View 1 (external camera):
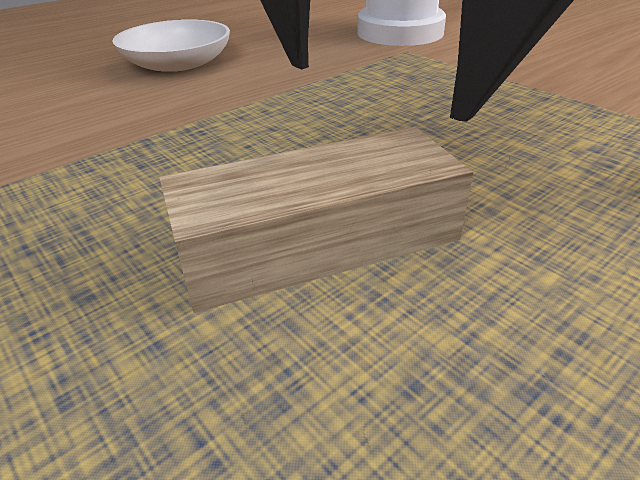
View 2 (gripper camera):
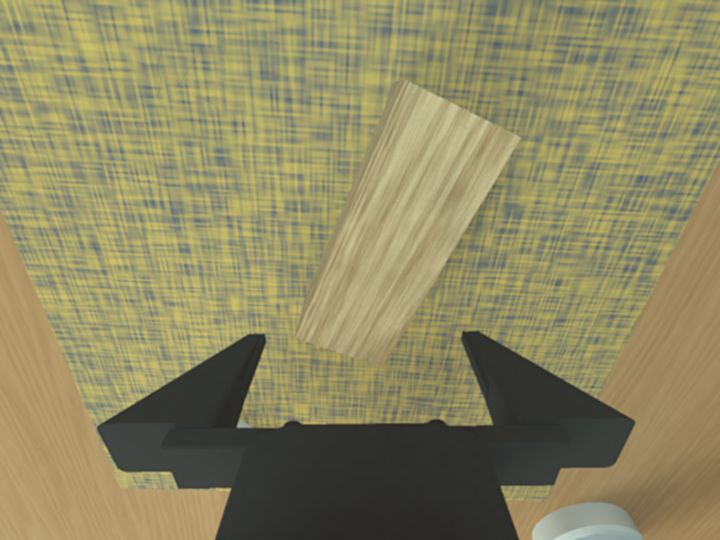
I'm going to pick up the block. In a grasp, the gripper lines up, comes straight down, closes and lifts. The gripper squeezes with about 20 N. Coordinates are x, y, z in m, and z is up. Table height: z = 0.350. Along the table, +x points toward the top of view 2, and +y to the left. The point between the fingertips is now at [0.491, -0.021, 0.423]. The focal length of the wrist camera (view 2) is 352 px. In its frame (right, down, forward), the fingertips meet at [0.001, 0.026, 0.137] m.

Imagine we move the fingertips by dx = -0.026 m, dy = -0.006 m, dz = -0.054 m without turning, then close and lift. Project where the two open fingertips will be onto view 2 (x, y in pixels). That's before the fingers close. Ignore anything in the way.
[305, 313] and [441, 311]

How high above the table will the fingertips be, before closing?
0.019 m

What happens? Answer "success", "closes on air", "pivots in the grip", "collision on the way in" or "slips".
collision on the way in
